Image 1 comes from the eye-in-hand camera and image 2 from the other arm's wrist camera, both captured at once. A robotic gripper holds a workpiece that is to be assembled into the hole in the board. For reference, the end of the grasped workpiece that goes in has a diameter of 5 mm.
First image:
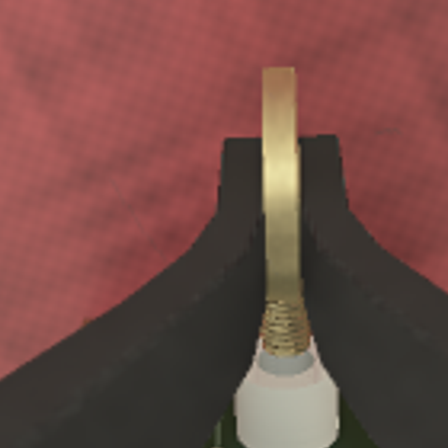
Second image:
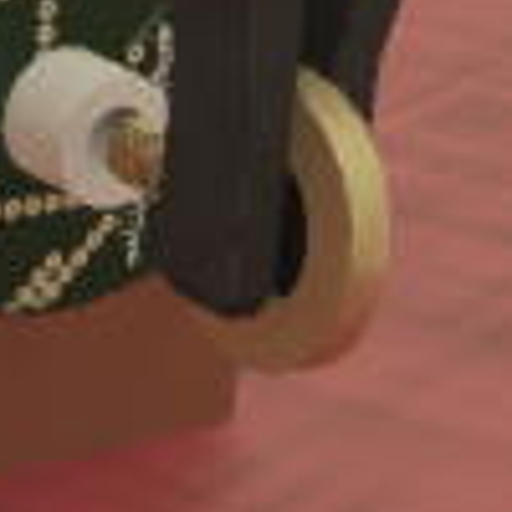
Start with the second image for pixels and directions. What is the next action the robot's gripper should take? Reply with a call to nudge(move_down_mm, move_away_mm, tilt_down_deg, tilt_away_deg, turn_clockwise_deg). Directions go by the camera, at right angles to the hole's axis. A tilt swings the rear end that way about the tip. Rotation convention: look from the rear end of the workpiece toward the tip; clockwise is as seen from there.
nudge(0.0, 0.1, 0, 0, 0)
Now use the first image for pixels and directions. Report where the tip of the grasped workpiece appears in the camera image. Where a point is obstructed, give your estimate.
(286, 345)
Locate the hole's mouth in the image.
(285, 360)
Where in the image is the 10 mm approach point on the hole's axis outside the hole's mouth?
(283, 270)
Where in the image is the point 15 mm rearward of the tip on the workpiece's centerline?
(282, 206)
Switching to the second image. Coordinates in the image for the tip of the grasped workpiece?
(129, 149)
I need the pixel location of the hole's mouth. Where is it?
(117, 142)
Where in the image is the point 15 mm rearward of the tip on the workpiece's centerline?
(250, 210)
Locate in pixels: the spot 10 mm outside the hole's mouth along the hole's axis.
(195, 182)
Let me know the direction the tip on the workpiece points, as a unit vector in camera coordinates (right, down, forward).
[-0.49, -0.43, 0.76]
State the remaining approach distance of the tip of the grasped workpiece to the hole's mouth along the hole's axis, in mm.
1.7 mm
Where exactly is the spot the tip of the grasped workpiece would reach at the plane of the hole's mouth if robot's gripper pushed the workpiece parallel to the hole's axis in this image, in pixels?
(116, 142)
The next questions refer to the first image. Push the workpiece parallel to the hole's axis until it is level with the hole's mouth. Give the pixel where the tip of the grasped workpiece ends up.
(286, 360)
